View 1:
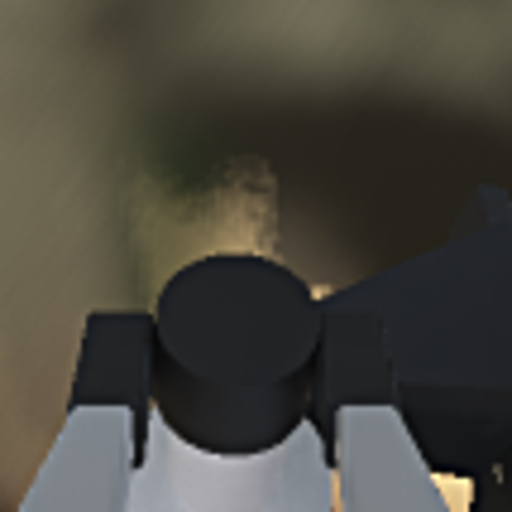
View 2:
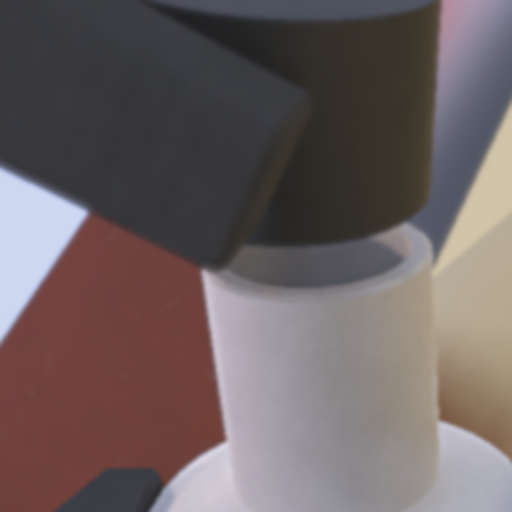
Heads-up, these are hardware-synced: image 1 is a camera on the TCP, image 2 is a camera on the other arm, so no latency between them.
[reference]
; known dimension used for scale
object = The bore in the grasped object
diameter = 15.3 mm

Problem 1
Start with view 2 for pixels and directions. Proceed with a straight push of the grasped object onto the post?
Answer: Not yet. Tilt the grasped object's tail end 5° to the left and 3° away from the viewer, pivoting on its leading end. Shift the grasped object 0.2 cm to the right. Then guide it straight on.
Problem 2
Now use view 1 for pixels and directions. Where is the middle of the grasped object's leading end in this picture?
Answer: (231, 387)
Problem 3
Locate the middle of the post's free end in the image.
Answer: (229, 393)
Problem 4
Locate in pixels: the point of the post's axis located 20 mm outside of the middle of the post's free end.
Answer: (233, 296)
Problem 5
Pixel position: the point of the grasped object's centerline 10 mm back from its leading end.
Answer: (236, 332)
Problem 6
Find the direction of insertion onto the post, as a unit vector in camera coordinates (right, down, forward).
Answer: [-0.03, 0.76, 0.65]
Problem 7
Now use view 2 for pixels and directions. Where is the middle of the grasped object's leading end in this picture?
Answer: (281, 185)
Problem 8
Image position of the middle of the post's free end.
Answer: (318, 249)
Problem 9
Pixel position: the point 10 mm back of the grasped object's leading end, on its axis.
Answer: (279, 25)
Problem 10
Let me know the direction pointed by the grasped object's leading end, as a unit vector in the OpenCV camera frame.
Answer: [-0.09, 0.85, 0.52]
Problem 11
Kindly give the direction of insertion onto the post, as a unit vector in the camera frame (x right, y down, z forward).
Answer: [0.00, 0.87, 0.48]
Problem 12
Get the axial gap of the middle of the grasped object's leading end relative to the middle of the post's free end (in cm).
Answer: 0.4 cm
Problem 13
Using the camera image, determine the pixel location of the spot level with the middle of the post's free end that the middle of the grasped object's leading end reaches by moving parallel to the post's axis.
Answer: (287, 249)
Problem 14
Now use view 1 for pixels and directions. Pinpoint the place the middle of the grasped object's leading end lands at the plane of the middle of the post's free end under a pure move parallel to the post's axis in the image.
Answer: (230, 407)
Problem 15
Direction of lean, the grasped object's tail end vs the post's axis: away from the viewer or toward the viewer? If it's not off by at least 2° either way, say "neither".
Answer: away
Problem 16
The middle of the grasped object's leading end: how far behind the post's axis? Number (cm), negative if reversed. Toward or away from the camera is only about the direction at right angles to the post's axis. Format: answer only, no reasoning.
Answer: -0.2
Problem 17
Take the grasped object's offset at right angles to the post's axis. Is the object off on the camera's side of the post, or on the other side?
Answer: the camera's side
